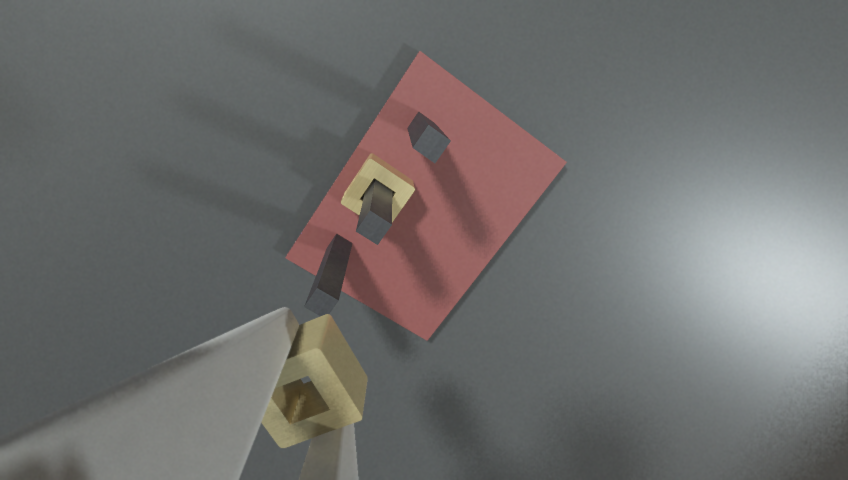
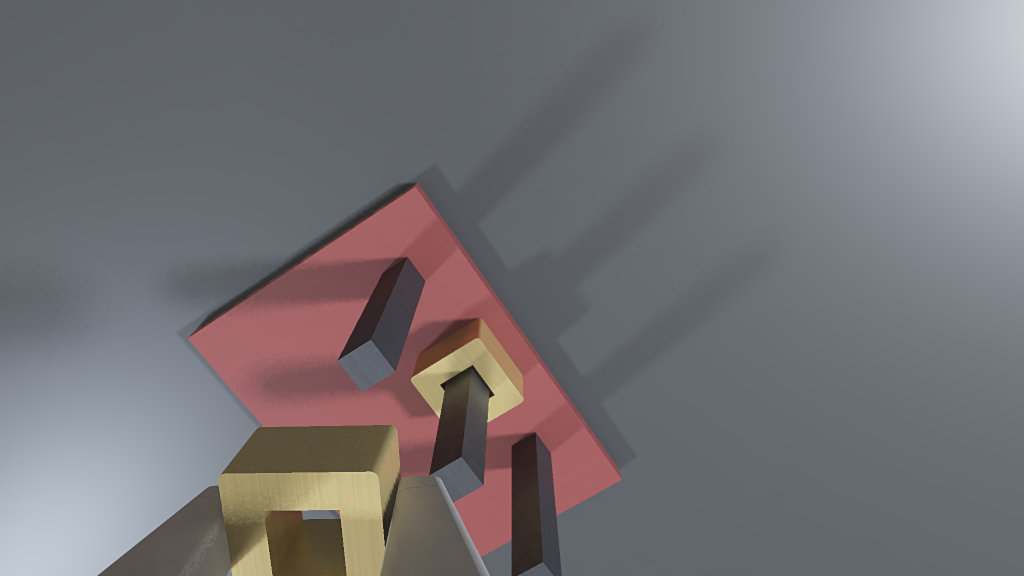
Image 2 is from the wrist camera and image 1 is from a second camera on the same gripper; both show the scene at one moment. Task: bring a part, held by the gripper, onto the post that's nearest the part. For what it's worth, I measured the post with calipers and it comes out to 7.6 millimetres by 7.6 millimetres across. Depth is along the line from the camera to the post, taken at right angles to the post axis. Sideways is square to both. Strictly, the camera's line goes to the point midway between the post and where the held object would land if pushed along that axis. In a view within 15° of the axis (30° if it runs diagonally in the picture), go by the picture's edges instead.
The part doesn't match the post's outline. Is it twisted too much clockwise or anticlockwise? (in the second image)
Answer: clockwise
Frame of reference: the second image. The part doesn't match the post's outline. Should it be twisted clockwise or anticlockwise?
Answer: anticlockwise
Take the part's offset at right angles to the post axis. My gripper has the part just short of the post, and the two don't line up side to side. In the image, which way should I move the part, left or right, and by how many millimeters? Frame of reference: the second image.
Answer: Left, 2.3 mm
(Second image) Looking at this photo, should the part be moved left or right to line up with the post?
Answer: It should be moved left.
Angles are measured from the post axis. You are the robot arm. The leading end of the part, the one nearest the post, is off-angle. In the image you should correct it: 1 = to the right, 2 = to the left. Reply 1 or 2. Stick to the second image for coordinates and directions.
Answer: 2
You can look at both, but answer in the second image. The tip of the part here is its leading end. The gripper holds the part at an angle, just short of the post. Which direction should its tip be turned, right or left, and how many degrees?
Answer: Left, 3.0 degrees
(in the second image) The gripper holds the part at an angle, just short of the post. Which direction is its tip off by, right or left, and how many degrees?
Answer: Right, 3.0 degrees
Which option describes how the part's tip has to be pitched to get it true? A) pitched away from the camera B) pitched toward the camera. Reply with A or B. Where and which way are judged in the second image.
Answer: B
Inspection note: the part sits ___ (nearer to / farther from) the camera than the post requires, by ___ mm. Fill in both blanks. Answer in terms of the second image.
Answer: Farther from, 2.7 mm
